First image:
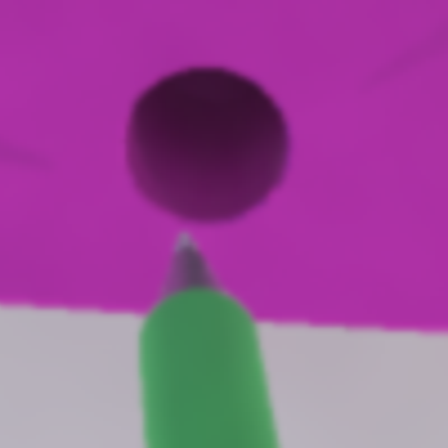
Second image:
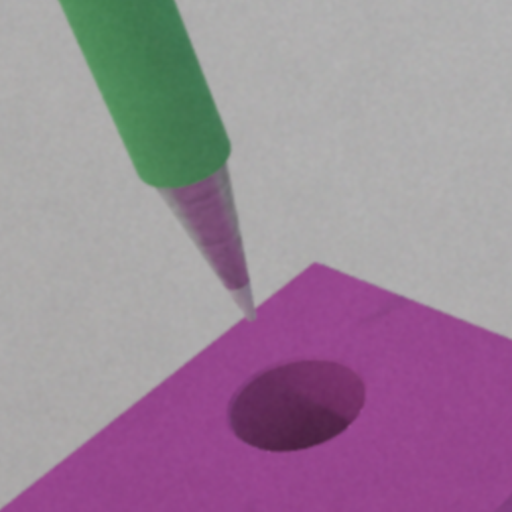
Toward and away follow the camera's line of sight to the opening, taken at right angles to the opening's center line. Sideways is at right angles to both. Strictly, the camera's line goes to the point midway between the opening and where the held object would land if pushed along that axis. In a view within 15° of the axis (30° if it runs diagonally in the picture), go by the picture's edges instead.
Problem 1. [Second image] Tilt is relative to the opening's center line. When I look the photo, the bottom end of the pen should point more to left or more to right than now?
left

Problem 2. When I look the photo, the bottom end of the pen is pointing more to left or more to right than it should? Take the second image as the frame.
right

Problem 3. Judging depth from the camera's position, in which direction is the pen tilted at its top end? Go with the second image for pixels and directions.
Toward the camera's position

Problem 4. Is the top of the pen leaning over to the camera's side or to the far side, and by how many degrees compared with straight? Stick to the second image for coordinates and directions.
To the camera's side, 3.4 degrees.

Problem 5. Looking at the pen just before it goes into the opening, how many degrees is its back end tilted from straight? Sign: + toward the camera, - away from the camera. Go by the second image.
+3.4°

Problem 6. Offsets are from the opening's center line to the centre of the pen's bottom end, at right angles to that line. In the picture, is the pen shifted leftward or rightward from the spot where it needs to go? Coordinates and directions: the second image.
It's shifted leftward.

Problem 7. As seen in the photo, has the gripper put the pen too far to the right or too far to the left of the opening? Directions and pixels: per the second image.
It has put it too far to the left.

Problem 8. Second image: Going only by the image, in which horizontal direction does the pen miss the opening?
Leftward

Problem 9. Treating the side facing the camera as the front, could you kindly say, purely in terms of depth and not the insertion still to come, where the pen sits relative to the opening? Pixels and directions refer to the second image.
Behind it

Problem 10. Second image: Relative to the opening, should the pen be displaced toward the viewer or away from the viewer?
Toward the viewer

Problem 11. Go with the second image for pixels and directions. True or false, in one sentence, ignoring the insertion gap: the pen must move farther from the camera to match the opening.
False, it must not move farther from the camera.
